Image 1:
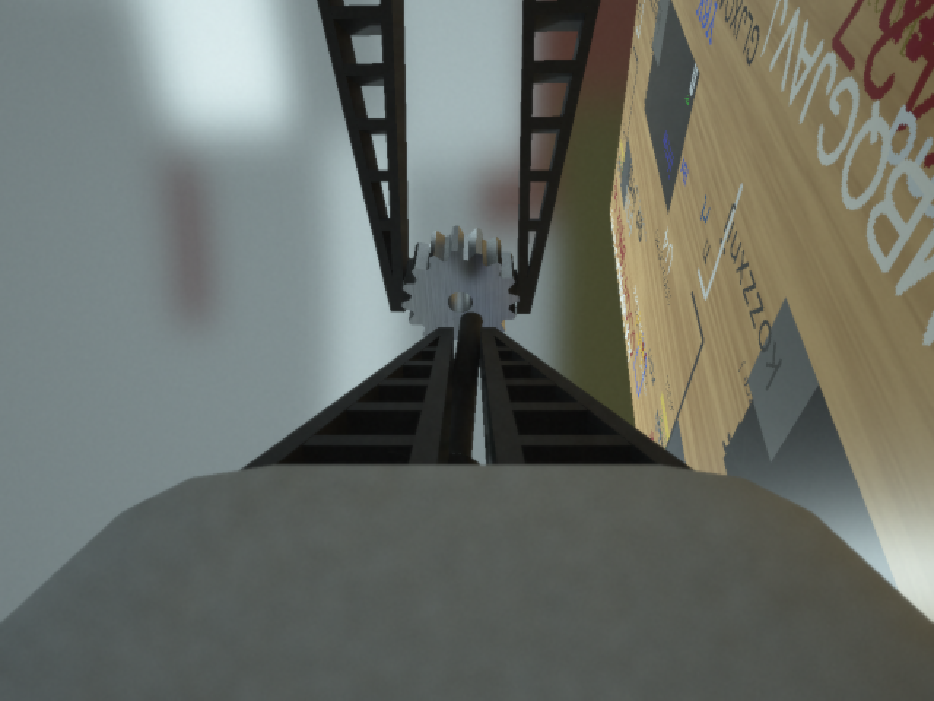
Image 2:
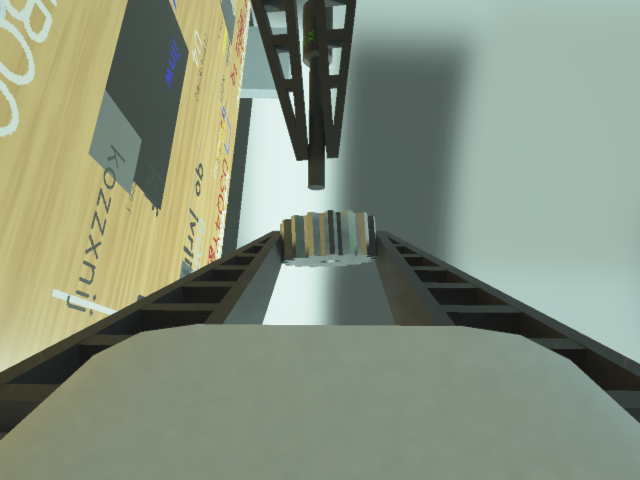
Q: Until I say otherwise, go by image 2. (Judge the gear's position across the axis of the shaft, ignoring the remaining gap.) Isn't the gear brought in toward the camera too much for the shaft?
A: No
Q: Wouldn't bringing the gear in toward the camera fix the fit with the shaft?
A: Yes
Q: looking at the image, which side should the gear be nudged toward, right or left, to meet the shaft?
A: left
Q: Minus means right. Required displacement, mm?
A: 4.6 mm
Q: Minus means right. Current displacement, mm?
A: -4.6 mm
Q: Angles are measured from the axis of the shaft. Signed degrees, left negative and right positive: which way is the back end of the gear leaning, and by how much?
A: +3°
